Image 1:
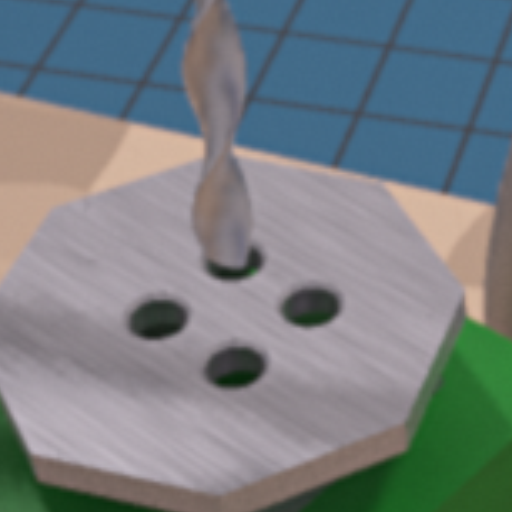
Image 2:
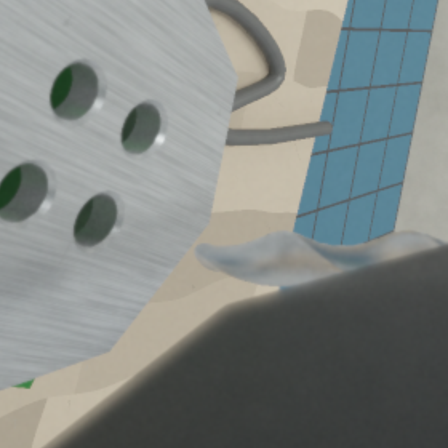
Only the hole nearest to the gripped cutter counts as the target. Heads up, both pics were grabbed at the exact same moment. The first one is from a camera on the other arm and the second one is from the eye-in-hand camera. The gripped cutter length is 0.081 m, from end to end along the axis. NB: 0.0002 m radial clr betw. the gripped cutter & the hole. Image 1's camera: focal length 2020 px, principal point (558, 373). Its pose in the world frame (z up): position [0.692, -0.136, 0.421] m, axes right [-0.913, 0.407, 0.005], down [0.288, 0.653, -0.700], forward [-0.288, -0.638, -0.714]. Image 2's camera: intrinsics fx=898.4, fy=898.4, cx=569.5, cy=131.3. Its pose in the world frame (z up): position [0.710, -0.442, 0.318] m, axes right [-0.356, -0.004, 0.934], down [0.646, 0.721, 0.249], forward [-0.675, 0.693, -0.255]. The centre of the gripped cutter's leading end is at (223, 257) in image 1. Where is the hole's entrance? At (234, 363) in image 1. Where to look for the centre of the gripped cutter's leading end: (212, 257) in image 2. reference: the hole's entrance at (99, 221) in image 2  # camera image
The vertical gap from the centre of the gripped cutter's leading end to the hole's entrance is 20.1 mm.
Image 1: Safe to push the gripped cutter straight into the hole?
No. Swing the gripped cutter's rear end 5° to the left and 16° nearer to the camera, pivoting on its leading end. Shift the gripped cutter 0.0007 m to the left. Then guide it straight in.
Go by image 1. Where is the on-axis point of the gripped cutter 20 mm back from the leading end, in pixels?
(216, 115)
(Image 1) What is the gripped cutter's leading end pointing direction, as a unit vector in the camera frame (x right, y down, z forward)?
[-0.04, 0.88, 0.48]
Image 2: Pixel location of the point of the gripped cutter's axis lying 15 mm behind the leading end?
(298, 258)
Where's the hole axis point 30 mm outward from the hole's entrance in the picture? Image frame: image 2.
(266, 279)
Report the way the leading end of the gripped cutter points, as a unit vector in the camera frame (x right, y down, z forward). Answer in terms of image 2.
[-0.95, 0.04, 0.32]
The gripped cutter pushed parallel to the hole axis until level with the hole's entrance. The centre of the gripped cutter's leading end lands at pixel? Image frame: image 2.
(103, 220)
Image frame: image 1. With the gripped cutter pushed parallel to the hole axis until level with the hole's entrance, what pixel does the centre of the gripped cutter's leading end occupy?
(239, 364)
